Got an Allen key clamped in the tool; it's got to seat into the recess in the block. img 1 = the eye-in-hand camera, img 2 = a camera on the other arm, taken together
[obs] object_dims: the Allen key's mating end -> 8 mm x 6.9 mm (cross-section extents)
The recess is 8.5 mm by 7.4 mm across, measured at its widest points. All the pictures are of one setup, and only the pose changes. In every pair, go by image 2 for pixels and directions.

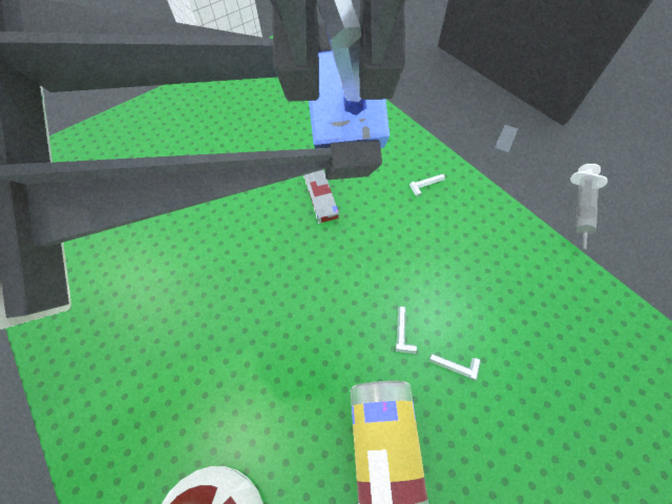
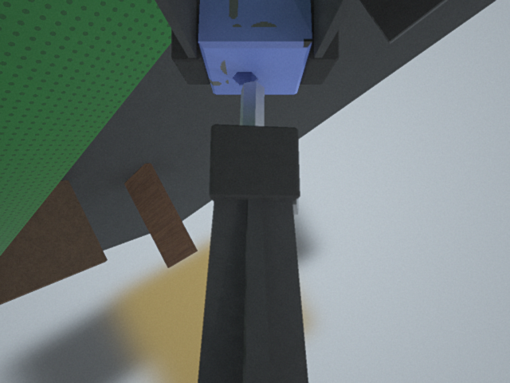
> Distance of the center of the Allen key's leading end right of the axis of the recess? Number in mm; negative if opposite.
2.6
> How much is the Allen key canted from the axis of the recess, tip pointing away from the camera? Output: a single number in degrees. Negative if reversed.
7
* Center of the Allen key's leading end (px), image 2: (252, 87)
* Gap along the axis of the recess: 3.2 mm

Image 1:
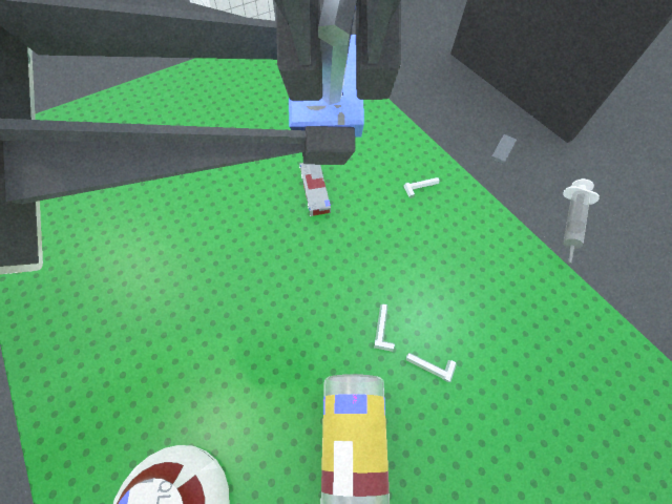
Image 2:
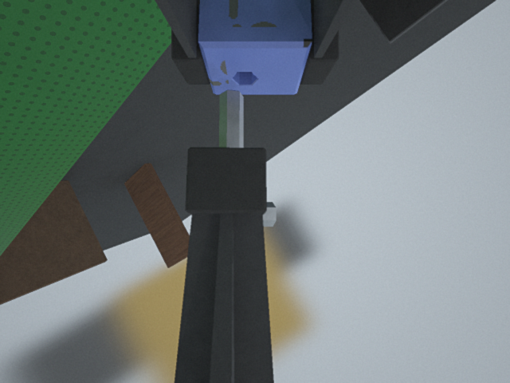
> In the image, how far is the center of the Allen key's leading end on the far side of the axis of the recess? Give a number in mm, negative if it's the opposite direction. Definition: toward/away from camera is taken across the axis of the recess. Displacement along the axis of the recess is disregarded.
-0.1
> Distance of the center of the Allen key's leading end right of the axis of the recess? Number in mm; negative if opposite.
-4.3
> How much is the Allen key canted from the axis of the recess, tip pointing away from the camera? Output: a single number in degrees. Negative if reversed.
-4
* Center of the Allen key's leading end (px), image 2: (231, 94)
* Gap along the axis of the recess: 5.8 mm
